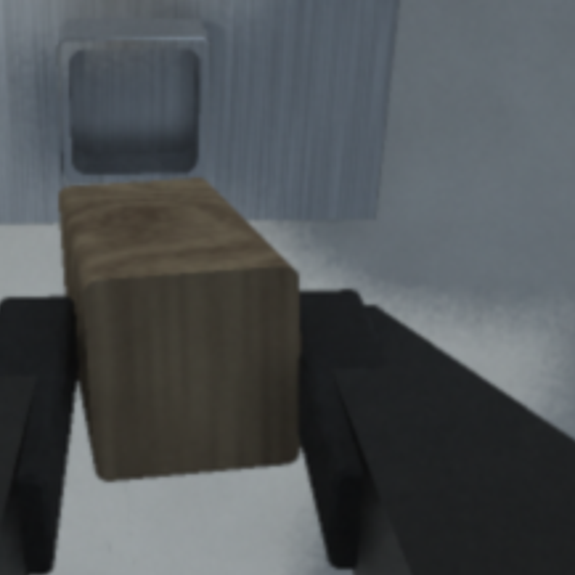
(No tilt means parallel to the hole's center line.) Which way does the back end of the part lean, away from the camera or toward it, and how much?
Toward the camera, 12 degrees.
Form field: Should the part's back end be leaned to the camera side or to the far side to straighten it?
The back end should be leaned 12° to the far side.
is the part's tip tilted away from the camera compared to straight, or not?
yes
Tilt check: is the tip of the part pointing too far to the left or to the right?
left
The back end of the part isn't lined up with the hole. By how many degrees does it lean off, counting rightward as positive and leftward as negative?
+6°
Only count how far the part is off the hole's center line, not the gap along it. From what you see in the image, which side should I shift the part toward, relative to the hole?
The right
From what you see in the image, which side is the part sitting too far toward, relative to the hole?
The left
